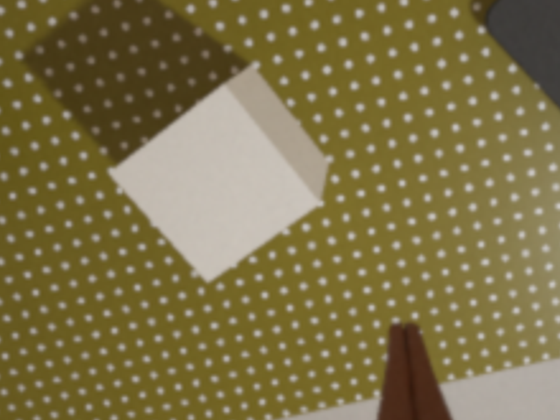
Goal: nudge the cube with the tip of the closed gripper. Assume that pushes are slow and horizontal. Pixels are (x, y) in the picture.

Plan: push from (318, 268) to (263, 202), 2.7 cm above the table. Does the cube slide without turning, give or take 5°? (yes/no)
yes
